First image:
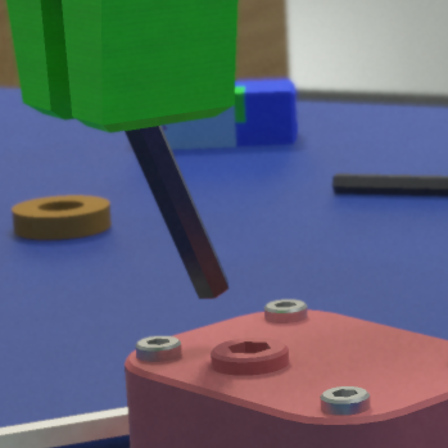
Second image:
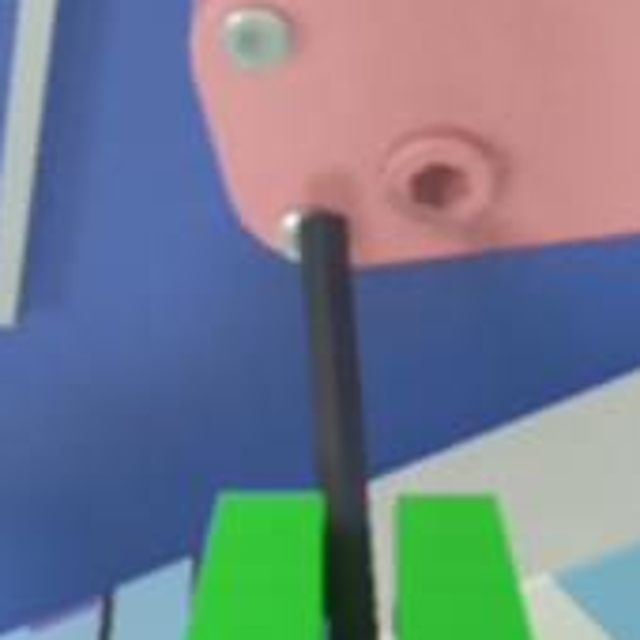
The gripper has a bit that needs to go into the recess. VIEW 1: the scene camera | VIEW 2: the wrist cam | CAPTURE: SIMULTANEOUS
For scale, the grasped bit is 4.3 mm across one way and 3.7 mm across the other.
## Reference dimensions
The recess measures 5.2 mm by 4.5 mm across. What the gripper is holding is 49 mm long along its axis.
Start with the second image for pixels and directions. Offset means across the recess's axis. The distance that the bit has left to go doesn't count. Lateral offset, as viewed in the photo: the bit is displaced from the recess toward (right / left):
Left

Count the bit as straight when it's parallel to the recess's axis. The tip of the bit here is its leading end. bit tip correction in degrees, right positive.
4

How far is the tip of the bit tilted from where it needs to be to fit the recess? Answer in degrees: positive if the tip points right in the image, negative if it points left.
-4°

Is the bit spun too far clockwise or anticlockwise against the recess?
clockwise

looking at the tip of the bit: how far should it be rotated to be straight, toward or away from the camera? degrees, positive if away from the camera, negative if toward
+23°

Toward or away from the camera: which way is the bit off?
Toward the camera

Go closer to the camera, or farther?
Farther.

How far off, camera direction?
1.1 mm too close to the camera.
